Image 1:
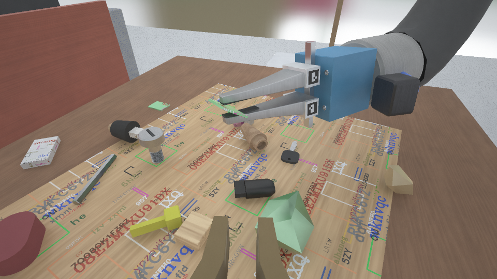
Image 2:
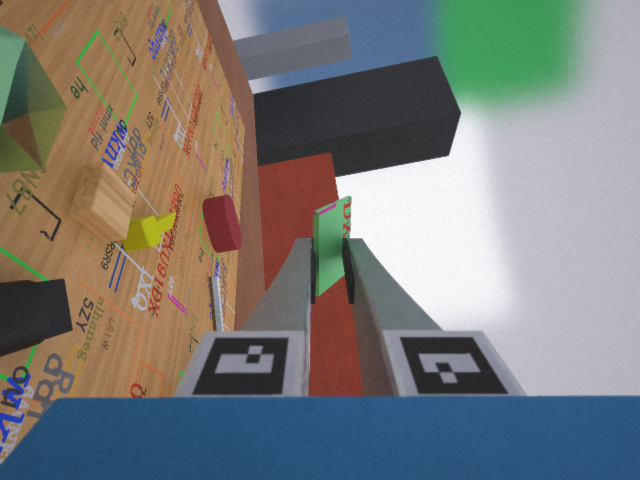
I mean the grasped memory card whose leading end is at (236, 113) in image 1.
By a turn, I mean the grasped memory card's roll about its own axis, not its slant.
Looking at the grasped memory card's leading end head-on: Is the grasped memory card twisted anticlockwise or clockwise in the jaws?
clockwise

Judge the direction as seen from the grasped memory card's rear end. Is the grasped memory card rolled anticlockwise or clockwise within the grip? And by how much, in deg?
anticlockwise, 32°
